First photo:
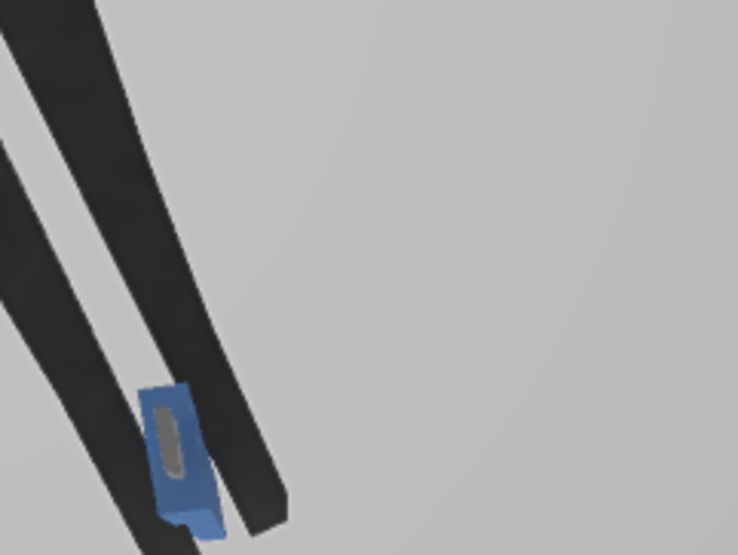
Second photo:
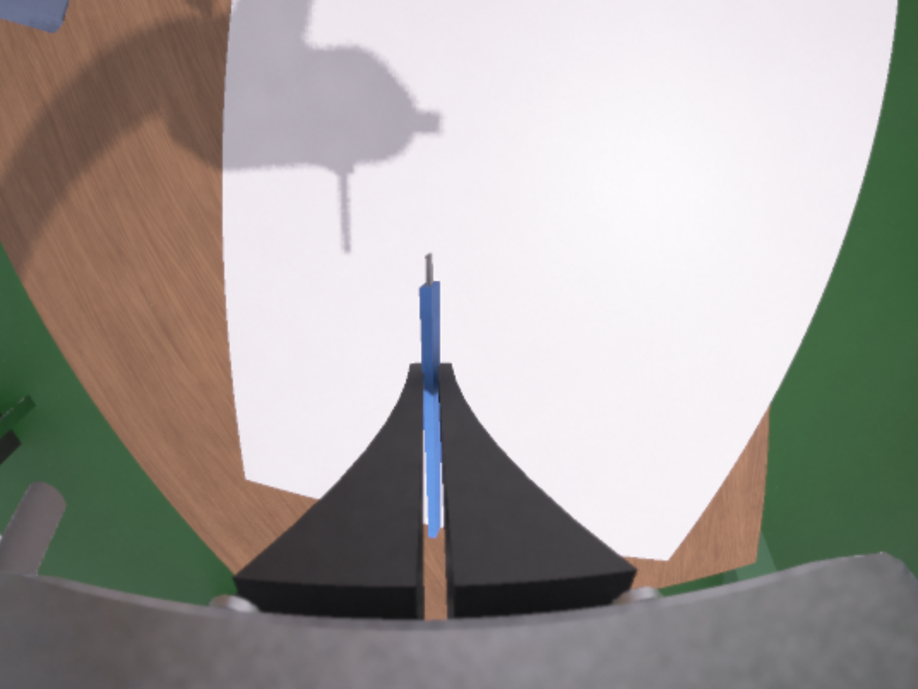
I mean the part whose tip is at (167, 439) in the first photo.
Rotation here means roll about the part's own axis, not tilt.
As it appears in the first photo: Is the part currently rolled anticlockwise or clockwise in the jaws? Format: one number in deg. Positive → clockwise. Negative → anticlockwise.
17

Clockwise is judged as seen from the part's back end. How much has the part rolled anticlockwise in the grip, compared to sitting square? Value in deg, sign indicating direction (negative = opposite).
17

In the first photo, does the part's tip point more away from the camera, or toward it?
Toward
